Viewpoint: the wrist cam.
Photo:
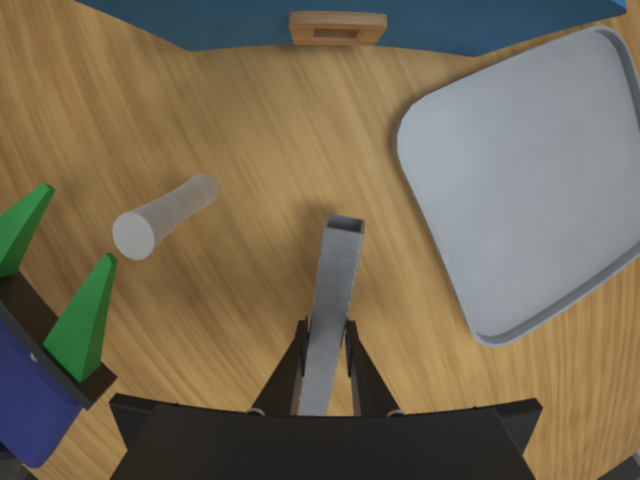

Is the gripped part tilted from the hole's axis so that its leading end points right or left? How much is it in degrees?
7° right
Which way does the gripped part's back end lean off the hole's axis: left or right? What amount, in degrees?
7° left
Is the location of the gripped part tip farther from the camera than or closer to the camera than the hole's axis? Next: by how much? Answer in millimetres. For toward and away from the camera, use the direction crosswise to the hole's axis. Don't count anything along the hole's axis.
2.0 mm farther
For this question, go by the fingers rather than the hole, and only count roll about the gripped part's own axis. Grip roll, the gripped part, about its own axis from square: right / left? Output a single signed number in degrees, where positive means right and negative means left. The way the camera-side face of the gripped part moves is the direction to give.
-7
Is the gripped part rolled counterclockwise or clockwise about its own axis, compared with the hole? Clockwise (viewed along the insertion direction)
Counterclockwise
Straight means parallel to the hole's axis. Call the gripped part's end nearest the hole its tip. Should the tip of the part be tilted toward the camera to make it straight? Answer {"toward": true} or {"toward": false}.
{"toward": false}
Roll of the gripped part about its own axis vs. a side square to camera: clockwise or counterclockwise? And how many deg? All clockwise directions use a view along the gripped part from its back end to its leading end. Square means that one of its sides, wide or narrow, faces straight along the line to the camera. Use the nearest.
1° counterclockwise
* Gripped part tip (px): (344, 223)
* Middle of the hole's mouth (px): (335, 35)
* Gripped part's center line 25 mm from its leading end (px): (335, 280)
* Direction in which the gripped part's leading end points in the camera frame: [0.12, -0.89, -0.43]
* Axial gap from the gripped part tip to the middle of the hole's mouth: 68.1 mm
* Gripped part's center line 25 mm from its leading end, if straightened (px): (342, 283)
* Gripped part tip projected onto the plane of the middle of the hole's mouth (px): (347, 37)
